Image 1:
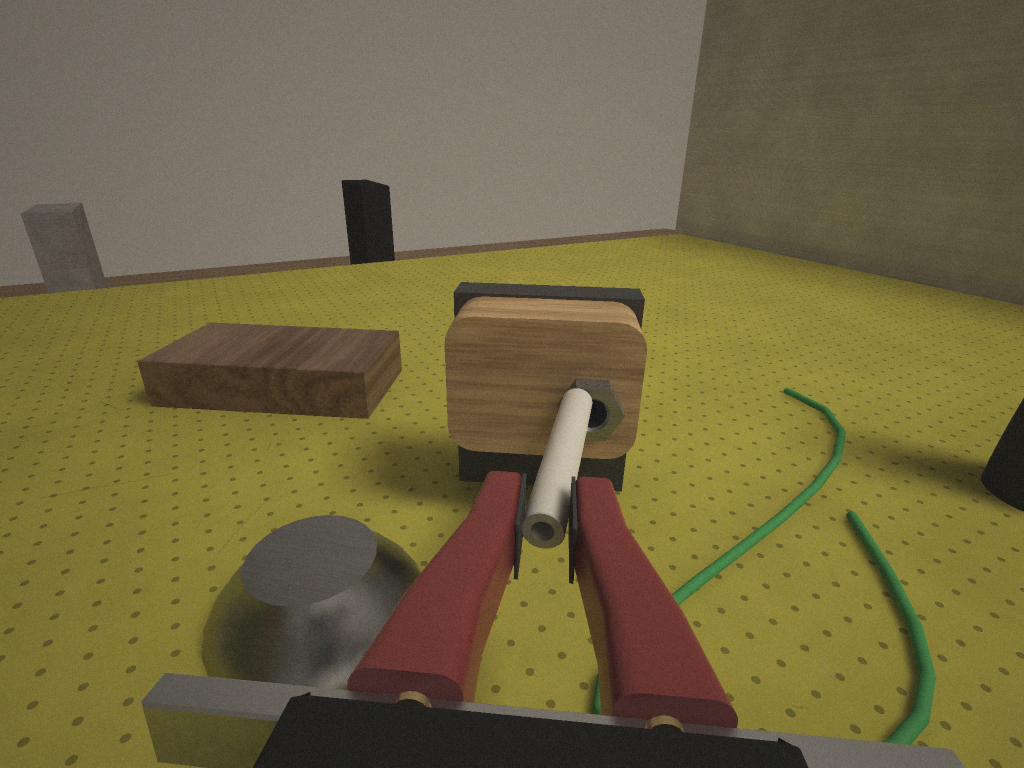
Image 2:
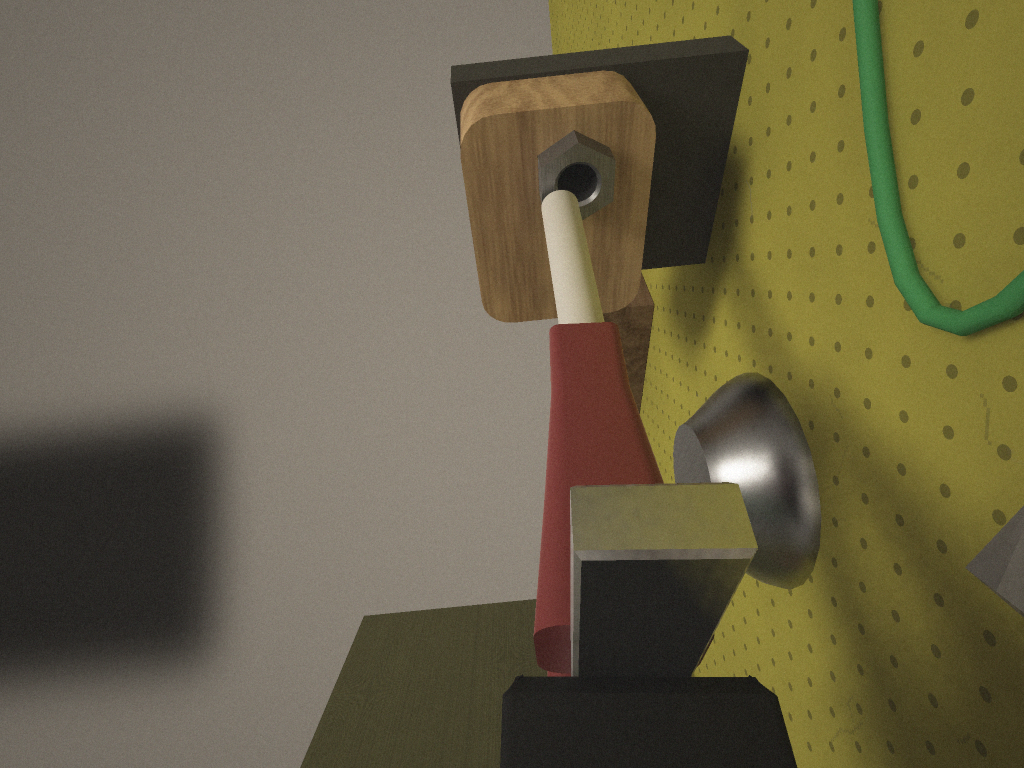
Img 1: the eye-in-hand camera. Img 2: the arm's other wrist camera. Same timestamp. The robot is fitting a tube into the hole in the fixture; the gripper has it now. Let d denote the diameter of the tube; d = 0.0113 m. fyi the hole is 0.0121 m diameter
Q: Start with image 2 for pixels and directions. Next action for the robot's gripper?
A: Tilt the tube's rear end 2.8° right and 7.0° toward the camera, pivoting on its tip. Move the tube 7.0 mm right and 4.1 mm toward the camera. Then slide it straight in.
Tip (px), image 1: (577, 402)
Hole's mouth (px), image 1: (591, 415)
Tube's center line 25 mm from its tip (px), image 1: (568, 433)
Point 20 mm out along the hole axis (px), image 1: (593, 442)
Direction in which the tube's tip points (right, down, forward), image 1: [0.22, -0.39, 0.89]
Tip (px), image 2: (559, 206)
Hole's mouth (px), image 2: (578, 185)
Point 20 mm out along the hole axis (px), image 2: (589, 218)
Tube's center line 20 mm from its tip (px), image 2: (567, 248)
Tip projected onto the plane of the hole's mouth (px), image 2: (559, 204)
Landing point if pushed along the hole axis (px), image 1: (577, 401)

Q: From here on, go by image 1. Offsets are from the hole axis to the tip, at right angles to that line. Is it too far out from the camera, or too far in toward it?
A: Too far in toward the camera, 6.4 mm.

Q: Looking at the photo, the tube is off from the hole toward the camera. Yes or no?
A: Yes
